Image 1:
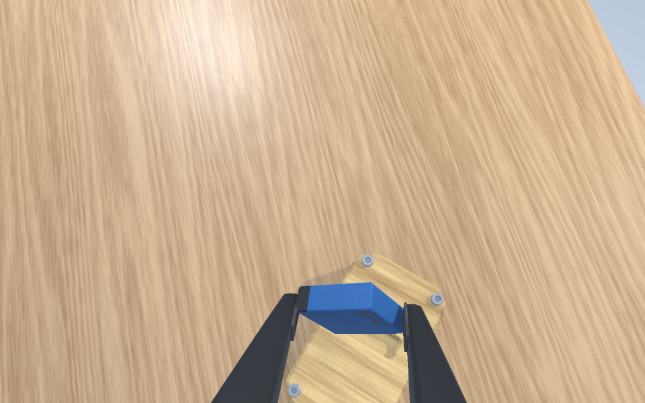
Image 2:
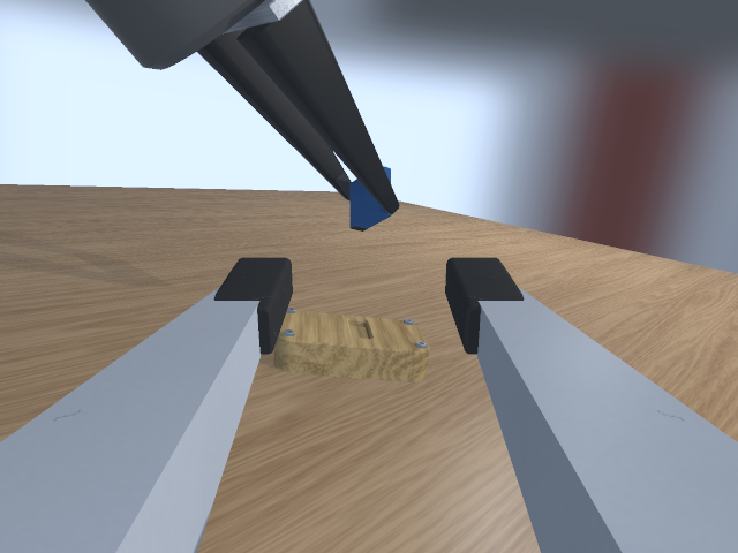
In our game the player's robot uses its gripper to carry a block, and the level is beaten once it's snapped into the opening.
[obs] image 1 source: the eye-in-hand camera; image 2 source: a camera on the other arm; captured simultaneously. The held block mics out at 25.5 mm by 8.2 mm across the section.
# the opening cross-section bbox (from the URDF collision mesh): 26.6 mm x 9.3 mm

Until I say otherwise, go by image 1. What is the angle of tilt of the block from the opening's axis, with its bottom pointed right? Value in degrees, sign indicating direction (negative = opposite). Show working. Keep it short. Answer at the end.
Bottom at [368, 321]
20 mm back along its center line: [339, 301]
If it were straight, that would be at [371, 313]
The difference has a component of 31.6 px left
At about 3.38 px/mm, that's 31.6 / 3.38 = 9.3 mm
Its rear end leans asin(9.3 / 20) = 28° that way, so its bottom points right
Final answer: 28
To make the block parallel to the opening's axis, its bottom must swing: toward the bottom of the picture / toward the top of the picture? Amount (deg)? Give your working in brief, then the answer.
Bottom at [368, 321]
20 mm back along its center line: [339, 301]
If it were straight, that would be at [371, 313]
The difference has a component of 13.3 px toward the top of the picture
At about 3.41 px/mm, that's 13.3 / 3.41 = 3.9 mm
Its rear end leans asin(3.9 / 20) = 11° that way, so its bottom points toward the bottom of the picture
Final answer: 11 degrees up
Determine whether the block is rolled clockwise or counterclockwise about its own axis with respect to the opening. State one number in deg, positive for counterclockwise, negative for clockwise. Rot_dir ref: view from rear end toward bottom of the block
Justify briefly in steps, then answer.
Across its bottom, its midline runs from [367, 334] to [369, 309]
Matched to the opening, that would run from [362, 332] to [374, 310]
So it's rolled about 25° counterclockwise
Final answer: 25
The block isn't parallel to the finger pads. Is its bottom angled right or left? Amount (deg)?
29 degrees right
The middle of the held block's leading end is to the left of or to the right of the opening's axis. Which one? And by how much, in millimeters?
1.9 mm left
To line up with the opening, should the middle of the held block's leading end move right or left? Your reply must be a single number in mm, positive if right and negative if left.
1.9
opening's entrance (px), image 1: [367, 333]
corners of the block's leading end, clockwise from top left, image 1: [336, 310], [405, 308], [404, 333], [333, 334]
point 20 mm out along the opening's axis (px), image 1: [369, 329]
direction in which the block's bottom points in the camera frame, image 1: [0.50, 0.46, 0.73]
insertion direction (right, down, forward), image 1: [0.04, 0.33, 0.94]
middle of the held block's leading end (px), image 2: [370, 222]
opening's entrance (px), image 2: [359, 327]
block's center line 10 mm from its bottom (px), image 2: [370, 203]
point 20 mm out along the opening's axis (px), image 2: [364, 289]
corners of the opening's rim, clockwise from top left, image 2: [348, 318], [365, 320], [371, 337], [352, 336]
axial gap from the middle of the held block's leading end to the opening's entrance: 53.2 mm
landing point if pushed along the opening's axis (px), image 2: [355, 326]
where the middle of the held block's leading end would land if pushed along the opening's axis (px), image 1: [363, 336]
